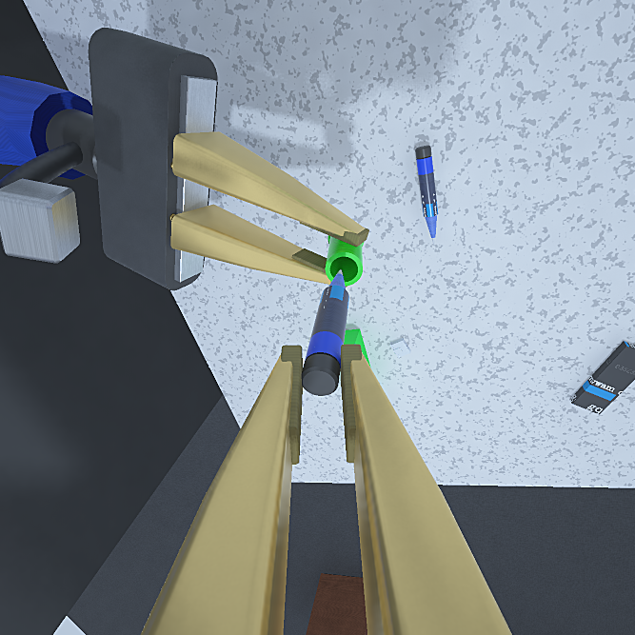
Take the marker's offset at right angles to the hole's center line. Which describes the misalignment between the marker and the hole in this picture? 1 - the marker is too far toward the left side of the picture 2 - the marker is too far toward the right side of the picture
1
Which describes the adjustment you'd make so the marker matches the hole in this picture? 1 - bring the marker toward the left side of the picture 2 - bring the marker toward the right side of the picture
2
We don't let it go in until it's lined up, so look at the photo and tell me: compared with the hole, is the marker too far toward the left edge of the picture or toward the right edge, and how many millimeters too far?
Toward the left edge, 1.8 mm
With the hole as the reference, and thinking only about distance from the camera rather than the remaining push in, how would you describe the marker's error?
Closer to the camera than the target
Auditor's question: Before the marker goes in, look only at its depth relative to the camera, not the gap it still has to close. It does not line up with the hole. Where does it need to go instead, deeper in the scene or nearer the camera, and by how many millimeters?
Deeper in the scene, 1.7 mm
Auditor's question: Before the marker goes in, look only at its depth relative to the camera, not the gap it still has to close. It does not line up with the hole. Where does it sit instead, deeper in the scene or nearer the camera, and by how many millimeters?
Nearer the camera, 1.7 mm
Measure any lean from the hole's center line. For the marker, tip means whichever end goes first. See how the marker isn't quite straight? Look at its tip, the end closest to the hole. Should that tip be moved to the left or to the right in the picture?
Left
